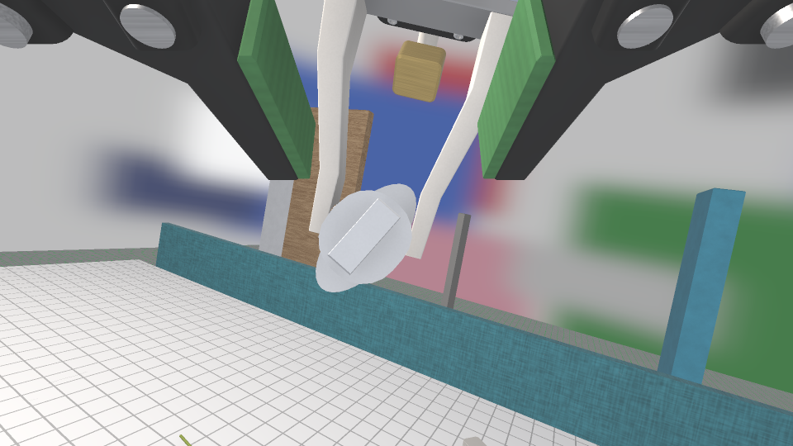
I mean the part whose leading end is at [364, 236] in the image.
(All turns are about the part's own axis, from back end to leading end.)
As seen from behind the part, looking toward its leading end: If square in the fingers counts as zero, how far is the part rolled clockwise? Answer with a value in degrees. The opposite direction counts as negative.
-27

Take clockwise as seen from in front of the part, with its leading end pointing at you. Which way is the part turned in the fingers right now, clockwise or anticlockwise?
Clockwise

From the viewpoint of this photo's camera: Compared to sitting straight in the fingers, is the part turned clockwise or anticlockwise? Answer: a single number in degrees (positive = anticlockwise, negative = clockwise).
-27

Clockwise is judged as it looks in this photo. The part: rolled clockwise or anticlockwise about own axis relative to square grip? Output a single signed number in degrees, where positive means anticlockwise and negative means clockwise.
-27
